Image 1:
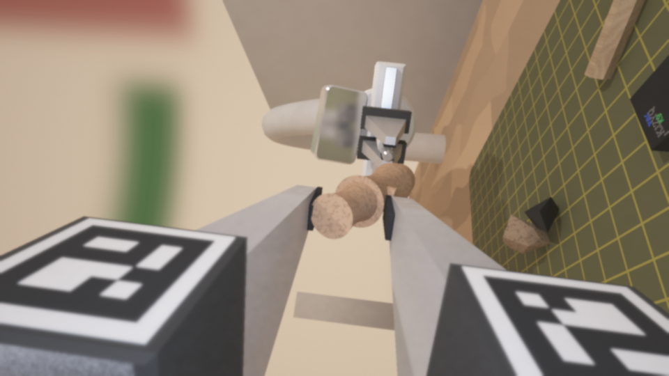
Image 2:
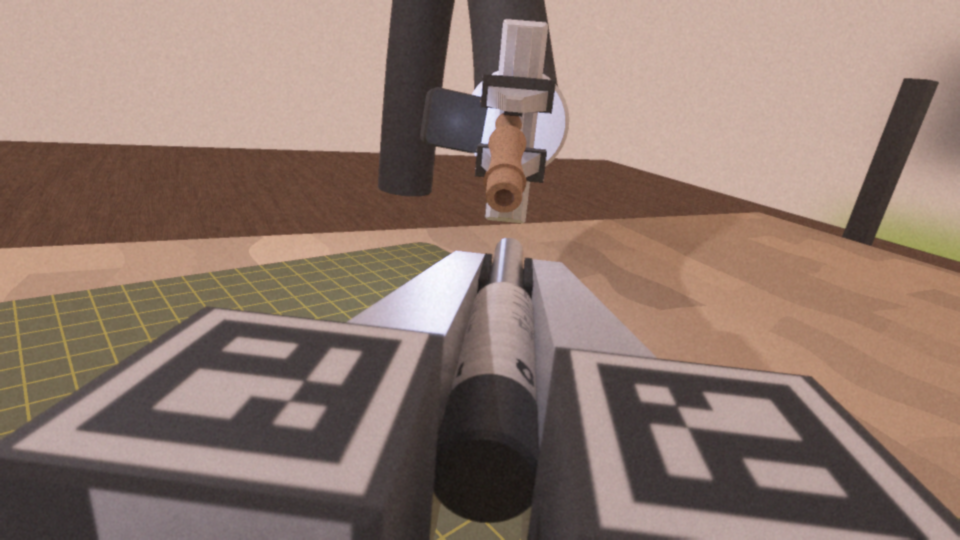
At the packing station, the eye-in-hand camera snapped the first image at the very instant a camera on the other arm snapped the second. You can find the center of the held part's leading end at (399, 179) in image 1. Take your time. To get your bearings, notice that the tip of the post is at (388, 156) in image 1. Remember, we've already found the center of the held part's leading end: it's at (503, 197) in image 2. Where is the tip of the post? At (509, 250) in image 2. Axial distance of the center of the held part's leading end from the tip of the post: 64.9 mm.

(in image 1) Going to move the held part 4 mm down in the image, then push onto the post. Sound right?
Not yet. Tilt the held part's back end 22° right and 4° down in the image, pivoting on its leading end. Then make that move, and slide it straight on.
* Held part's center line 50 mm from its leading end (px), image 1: (346, 208)
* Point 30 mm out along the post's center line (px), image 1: (391, 168)
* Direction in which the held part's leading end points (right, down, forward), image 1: [0.45, -0.18, 0.88]
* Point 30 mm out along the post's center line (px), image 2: (512, 221)
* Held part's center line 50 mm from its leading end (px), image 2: (507, 134)
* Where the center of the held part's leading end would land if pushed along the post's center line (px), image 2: (492, 248)
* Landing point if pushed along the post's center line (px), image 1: (389, 150)
